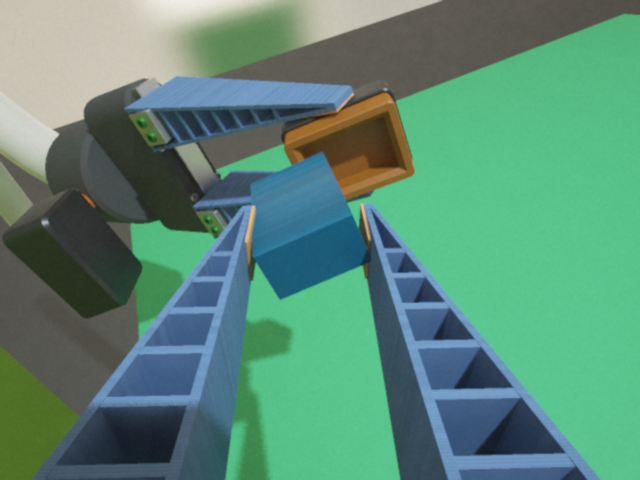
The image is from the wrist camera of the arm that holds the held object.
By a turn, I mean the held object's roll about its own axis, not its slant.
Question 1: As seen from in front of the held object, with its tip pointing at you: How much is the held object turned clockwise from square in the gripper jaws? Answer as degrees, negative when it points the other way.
22
